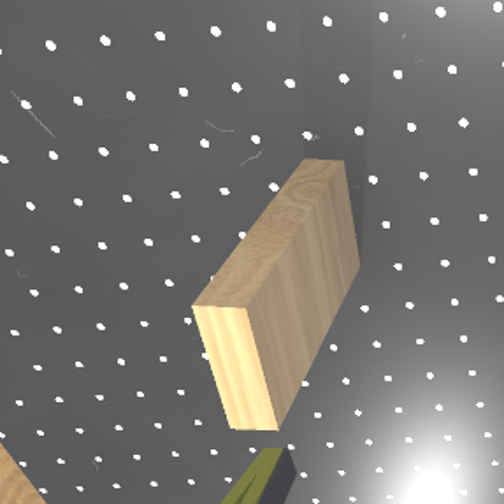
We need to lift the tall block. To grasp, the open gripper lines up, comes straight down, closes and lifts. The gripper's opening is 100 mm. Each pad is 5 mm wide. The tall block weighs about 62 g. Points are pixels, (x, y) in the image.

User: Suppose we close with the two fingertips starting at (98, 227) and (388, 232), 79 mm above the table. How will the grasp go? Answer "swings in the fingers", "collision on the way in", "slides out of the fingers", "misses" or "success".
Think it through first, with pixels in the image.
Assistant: Way in: clear.
Between the pads: nothing. They close 6 mm to the side of it.
Answer: misses
